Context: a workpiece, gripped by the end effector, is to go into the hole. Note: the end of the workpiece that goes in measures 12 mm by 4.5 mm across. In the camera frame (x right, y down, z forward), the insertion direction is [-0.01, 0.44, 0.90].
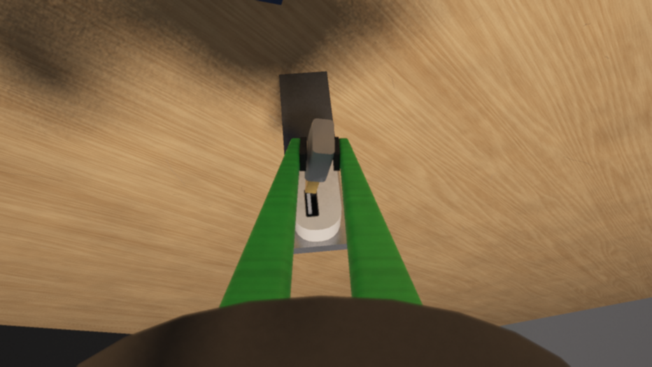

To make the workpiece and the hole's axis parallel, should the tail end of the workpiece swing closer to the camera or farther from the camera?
Closer
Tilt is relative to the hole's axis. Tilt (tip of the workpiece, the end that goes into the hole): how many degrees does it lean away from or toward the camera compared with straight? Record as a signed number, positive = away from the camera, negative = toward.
-3.5°
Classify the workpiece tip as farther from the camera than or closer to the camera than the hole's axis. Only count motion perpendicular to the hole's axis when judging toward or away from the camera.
Farther
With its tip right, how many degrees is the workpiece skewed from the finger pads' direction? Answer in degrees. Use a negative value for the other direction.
-9.6
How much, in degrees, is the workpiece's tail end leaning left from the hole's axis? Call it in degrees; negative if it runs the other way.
-9.7
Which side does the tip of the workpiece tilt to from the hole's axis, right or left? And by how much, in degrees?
Left, 9.7°
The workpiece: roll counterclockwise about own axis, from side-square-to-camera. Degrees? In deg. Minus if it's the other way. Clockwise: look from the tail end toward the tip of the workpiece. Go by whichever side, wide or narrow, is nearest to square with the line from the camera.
+13.4
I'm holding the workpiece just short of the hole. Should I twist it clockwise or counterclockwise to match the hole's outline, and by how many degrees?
Counterclockwise, 5.4 degrees.
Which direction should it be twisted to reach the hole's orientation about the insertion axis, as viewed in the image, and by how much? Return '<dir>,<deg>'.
counterclockwise,5.4
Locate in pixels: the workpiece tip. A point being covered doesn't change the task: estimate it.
(310, 180)
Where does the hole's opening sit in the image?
(311, 202)
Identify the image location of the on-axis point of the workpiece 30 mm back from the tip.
(323, 137)
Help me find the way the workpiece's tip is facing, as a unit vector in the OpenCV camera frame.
[-0.17, 0.50, 0.85]
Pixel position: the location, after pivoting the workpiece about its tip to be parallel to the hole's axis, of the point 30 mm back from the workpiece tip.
(308, 141)
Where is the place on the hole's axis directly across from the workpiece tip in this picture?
(310, 190)
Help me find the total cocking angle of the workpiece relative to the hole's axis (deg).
10.3°
